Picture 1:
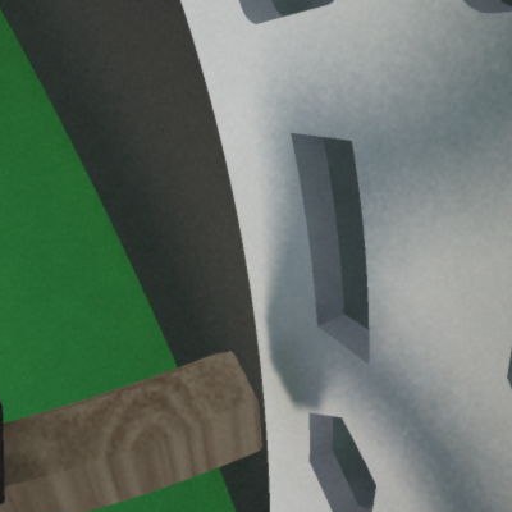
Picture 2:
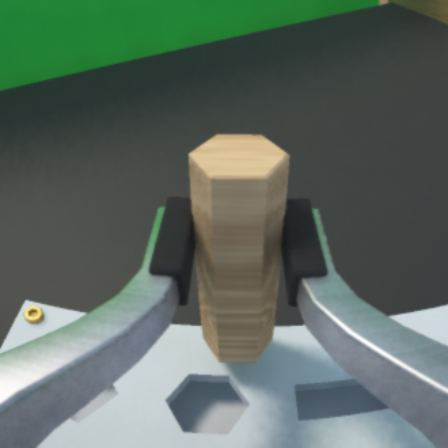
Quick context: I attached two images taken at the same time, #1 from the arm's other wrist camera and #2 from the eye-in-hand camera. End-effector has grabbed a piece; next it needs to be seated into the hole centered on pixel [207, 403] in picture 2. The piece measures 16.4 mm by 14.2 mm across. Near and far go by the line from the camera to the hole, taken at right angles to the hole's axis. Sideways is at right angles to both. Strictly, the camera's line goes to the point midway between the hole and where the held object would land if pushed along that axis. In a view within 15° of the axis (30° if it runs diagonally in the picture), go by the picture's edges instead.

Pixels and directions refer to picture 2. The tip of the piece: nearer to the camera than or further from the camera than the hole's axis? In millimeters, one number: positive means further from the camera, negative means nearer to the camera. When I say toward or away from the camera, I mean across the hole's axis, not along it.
+14.1

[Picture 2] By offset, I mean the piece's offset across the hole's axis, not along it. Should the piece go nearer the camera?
Yes

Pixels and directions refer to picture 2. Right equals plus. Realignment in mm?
-7.8 mm

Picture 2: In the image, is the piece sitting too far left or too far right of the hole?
Right

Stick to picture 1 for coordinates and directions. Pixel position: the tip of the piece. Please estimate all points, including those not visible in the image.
[240, 398]

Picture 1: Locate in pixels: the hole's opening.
[339, 472]

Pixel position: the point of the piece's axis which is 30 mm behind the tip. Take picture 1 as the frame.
[35, 467]

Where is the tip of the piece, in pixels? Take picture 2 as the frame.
[237, 339]

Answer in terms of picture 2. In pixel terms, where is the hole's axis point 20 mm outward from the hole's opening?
[201, 364]

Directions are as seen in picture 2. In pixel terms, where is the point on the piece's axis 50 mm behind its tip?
[238, 169]

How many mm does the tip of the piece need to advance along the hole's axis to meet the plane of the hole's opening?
7.6 mm

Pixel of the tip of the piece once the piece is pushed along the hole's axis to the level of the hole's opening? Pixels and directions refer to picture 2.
[237, 354]

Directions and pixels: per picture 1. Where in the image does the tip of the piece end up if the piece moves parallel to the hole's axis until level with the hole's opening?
[286, 378]
